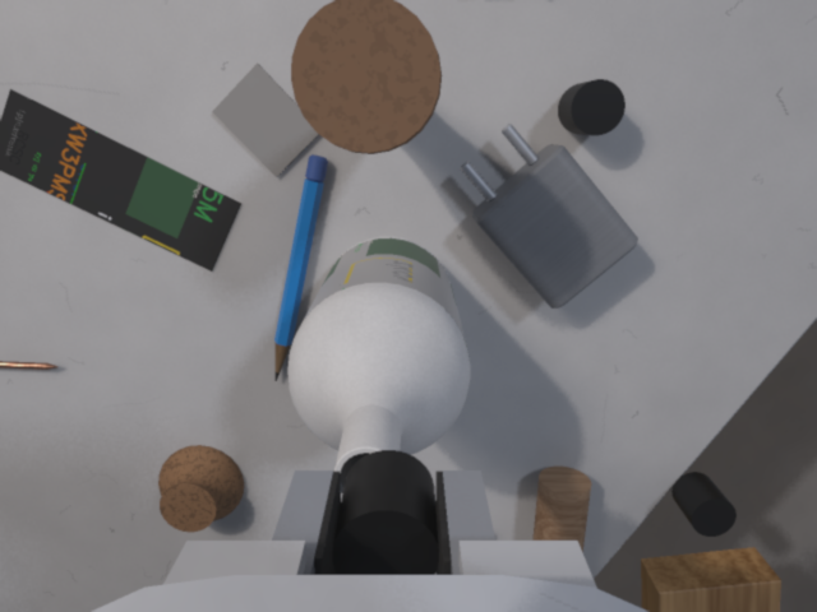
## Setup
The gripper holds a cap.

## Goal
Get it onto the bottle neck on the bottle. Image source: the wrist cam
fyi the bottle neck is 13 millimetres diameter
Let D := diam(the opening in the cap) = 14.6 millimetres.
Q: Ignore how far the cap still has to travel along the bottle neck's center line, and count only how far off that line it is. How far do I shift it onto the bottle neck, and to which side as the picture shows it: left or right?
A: 5 mm to the left
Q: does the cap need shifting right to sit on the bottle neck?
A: no
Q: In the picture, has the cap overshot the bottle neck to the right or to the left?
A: It has overshot to the right.
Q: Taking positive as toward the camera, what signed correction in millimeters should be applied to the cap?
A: +2 mm
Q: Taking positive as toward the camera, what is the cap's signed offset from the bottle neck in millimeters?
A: -2 mm
